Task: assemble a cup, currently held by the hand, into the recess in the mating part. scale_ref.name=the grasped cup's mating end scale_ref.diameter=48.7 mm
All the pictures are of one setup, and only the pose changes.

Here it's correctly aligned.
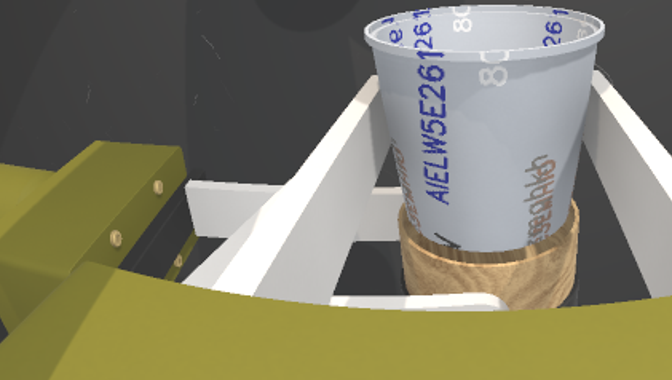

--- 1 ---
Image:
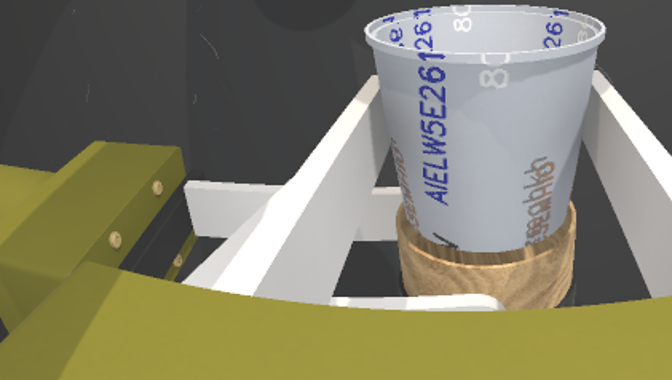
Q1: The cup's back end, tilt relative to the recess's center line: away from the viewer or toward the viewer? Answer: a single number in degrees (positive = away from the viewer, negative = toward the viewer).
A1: 0.0
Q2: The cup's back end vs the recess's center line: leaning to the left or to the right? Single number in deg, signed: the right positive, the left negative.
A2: 0.7
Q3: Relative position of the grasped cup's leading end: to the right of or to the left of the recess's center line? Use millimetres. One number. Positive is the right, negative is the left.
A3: 0.3

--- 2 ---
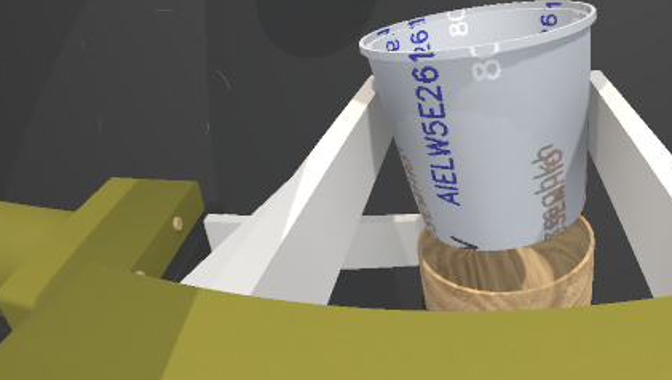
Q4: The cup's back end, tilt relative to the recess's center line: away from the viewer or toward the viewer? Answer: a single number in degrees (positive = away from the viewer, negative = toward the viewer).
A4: 1.0
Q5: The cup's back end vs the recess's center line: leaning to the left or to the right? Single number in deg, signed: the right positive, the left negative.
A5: -4.7
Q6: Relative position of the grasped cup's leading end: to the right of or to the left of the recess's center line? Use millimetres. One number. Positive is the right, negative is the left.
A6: 0.0

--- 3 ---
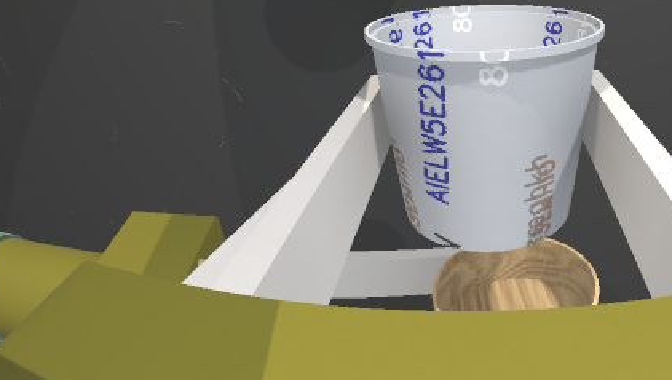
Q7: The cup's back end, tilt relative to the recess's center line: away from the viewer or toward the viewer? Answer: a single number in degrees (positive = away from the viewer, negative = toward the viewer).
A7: 5.2
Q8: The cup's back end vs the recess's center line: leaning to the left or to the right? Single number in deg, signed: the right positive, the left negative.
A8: 2.1
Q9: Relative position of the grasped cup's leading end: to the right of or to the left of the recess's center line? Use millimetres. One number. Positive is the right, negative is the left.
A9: -7.1

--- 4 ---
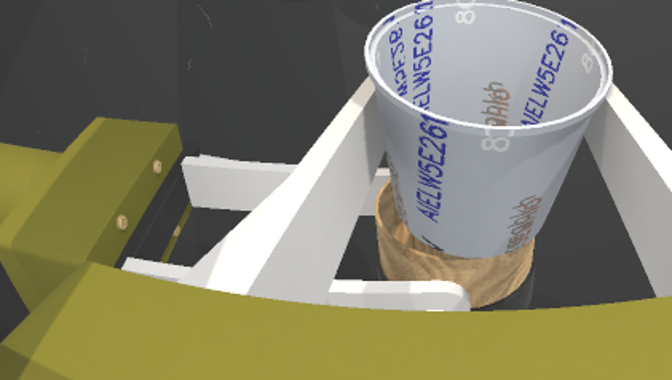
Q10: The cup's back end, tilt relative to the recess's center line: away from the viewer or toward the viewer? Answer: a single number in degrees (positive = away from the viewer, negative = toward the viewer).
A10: -9.4
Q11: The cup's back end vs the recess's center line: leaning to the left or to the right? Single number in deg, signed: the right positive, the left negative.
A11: 3.5
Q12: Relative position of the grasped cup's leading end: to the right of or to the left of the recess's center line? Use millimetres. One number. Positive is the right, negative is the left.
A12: 5.1

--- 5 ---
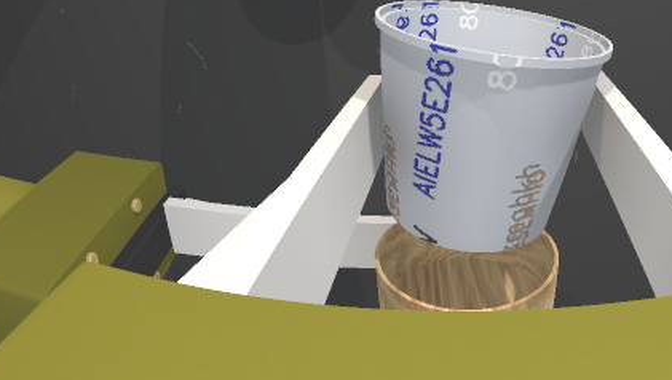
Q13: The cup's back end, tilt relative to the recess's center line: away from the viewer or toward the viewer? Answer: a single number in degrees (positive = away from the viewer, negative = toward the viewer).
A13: -0.4
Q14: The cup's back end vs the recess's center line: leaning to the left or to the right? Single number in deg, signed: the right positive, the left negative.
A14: 6.7
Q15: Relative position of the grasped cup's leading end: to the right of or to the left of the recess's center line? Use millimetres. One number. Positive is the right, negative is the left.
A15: 0.1

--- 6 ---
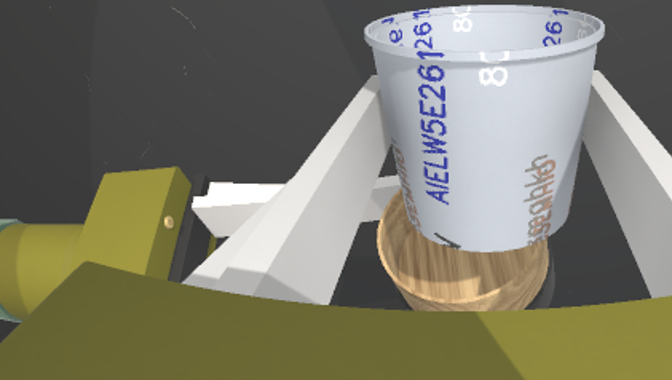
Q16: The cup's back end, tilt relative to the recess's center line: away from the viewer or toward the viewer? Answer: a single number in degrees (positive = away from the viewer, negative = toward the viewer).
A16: 22.4
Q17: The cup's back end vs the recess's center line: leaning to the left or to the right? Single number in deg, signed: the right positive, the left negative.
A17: 12.0
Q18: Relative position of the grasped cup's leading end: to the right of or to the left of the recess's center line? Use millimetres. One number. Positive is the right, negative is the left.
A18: 10.6

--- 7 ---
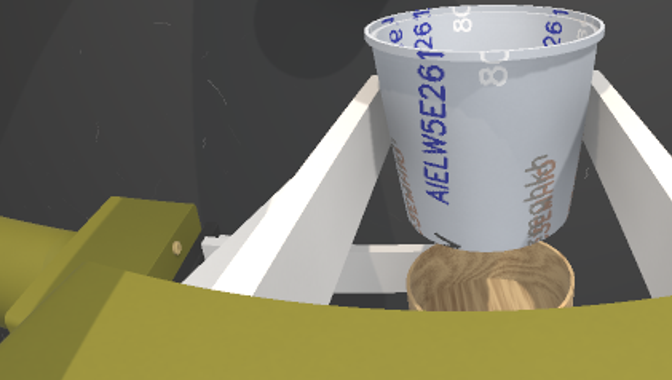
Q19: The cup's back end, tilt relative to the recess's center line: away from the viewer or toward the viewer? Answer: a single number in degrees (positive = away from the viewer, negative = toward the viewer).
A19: 0.0
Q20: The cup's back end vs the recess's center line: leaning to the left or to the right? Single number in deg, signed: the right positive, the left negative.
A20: 0.0
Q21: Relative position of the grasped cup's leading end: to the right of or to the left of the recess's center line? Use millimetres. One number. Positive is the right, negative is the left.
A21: -0.2
